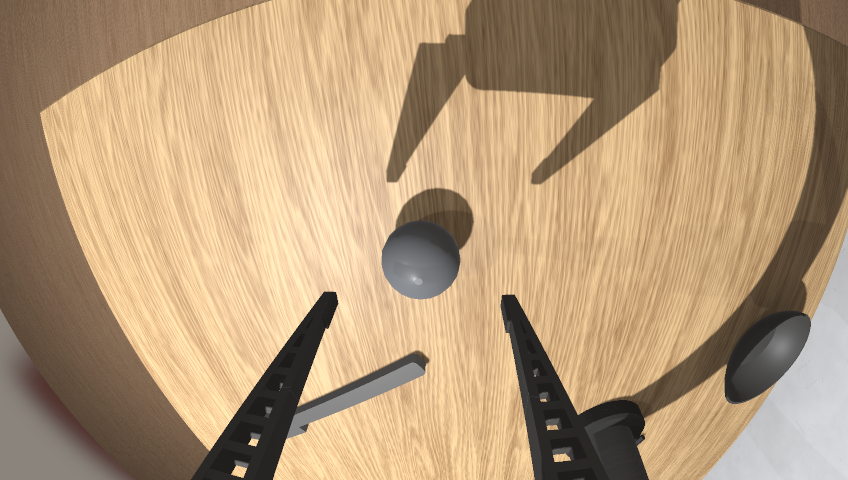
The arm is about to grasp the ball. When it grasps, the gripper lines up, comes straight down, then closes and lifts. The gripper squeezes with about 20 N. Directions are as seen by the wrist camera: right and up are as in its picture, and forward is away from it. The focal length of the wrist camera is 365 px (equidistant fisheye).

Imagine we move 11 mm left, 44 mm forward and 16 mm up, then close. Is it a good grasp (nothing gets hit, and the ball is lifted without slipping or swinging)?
Yes.

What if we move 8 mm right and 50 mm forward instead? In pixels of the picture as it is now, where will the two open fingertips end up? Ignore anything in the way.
[370, 284] and [497, 286]

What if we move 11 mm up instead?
[337, 274] and [501, 277]
